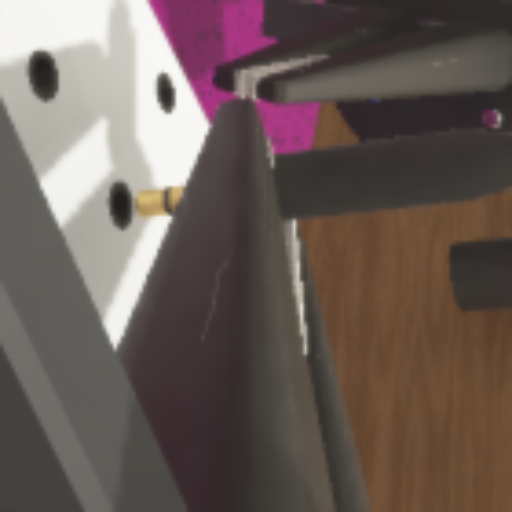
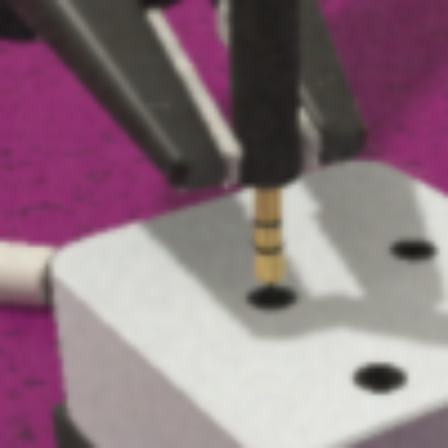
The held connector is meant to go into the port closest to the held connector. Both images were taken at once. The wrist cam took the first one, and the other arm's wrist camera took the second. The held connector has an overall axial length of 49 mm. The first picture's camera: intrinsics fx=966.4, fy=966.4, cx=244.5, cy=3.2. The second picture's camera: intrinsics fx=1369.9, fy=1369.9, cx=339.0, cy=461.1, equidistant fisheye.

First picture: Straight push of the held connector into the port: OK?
Yes. It's lined up and straight, so slide it straight in.
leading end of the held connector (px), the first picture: (139, 204)
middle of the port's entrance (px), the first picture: (121, 204)
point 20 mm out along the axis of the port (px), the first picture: (263, 187)
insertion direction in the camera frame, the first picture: [-0.92, 0.18, 0.36]
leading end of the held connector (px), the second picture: (269, 278)
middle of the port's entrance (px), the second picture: (272, 297)
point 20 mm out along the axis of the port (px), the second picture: (268, 149)
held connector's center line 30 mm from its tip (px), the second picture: (264, 47)
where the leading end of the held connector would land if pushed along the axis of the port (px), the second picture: (270, 297)
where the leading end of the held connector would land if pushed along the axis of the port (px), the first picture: (121, 206)
